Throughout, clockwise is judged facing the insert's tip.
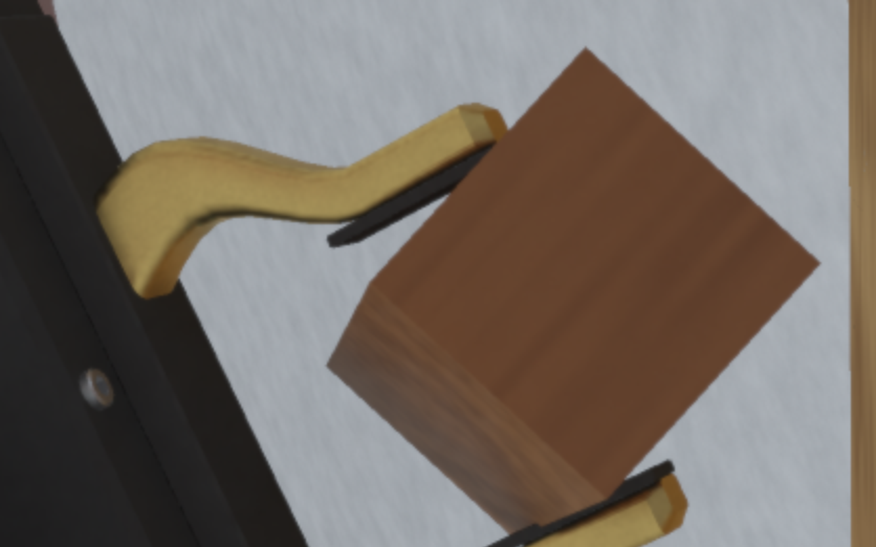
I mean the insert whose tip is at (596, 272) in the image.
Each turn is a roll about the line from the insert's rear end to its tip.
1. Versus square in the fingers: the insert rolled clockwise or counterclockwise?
Counterclockwise
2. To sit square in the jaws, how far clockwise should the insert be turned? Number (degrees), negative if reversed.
22
